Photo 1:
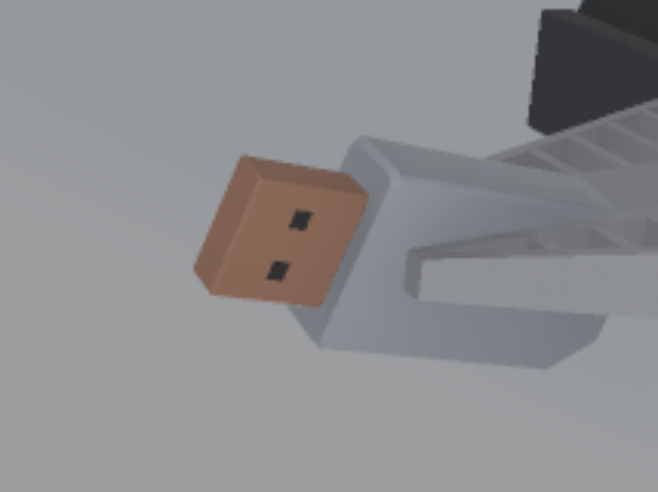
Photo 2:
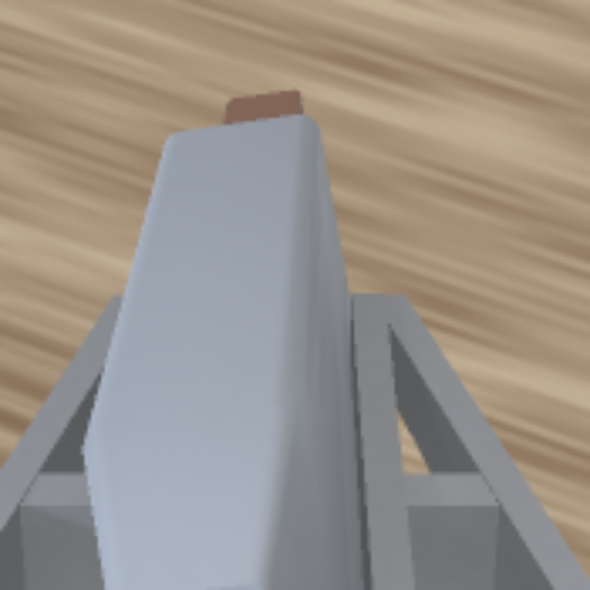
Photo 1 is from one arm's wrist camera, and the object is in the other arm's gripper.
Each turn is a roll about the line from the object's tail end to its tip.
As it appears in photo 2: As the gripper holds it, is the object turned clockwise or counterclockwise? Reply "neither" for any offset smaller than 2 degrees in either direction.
counterclockwise
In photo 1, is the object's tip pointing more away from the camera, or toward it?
toward
